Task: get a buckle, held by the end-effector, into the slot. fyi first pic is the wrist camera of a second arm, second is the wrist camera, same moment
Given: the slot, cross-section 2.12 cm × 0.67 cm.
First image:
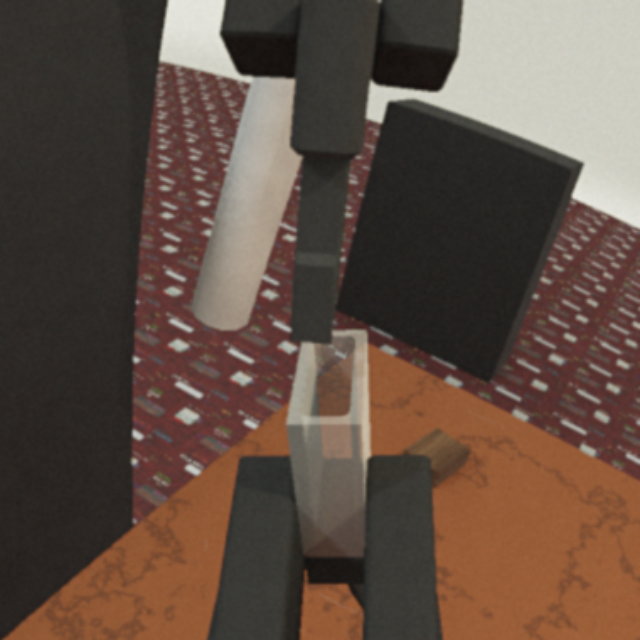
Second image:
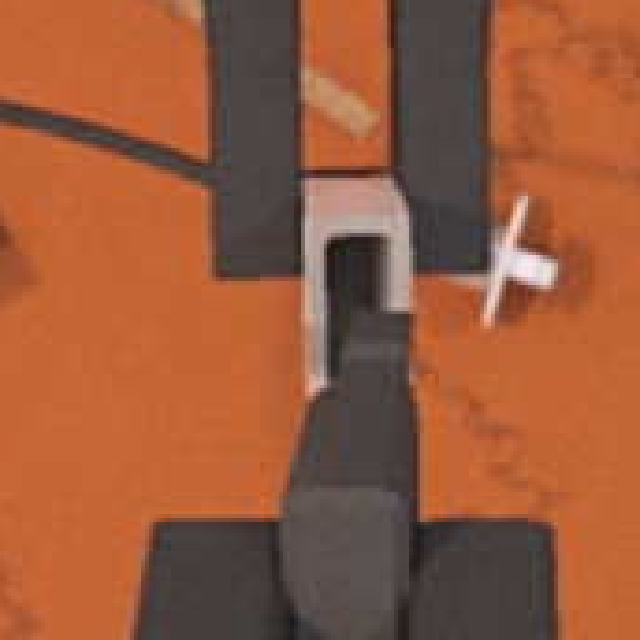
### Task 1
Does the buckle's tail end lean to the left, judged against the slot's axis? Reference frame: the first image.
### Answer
no
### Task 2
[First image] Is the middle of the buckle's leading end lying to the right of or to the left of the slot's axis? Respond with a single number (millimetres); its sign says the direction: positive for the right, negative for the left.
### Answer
-1.5
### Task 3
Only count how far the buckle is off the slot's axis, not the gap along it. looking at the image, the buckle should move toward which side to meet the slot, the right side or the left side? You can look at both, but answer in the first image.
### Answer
the right side
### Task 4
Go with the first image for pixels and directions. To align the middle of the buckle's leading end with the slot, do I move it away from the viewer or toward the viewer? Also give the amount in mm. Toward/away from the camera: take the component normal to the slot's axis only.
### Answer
toward, 4.5 mm
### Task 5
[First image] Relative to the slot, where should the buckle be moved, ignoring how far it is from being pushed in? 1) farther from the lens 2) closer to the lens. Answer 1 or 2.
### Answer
2
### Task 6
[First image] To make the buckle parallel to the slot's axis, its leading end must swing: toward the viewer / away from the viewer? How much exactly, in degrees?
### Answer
away, 5°
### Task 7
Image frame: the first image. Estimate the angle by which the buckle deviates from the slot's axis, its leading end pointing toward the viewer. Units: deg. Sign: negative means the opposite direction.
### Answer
5
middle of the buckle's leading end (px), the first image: (315, 315)
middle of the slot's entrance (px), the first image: (330, 372)
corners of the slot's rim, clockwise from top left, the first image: (313, 336), (355, 335), (349, 416), (299, 416)
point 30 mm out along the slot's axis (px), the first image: (318, 174)
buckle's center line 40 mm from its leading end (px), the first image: (341, 36)
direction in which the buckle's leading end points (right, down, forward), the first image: [-0.12, 0.81, 0.58]
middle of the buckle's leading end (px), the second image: (385, 400)
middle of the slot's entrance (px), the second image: (359, 338)
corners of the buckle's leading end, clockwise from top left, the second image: (352, 310), (414, 310), (416, 485), (358, 485)
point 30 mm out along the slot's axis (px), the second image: (378, 432)
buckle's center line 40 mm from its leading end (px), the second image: (353, 611)
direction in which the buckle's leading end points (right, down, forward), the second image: [0.02, -0.47, 0.88]
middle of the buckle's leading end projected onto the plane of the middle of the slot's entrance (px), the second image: (380, 379)
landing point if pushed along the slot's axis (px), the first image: (318, 357)
